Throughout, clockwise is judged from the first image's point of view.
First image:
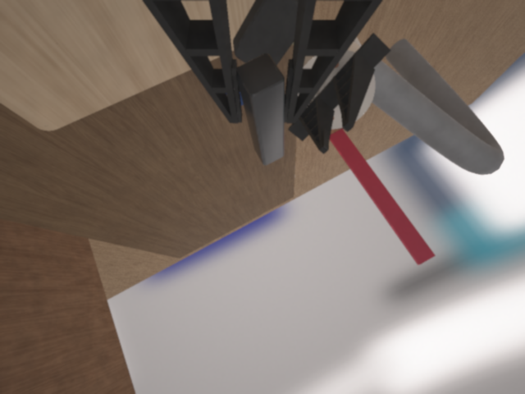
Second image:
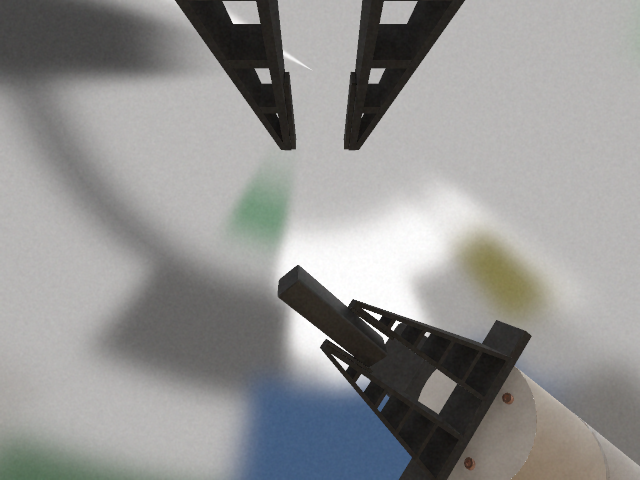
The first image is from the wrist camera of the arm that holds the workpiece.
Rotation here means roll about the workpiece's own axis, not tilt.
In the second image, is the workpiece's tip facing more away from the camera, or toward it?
Toward
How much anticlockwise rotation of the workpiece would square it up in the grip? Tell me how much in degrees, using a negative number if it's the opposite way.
-28
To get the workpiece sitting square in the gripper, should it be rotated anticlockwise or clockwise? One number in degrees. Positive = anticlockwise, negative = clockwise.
-28
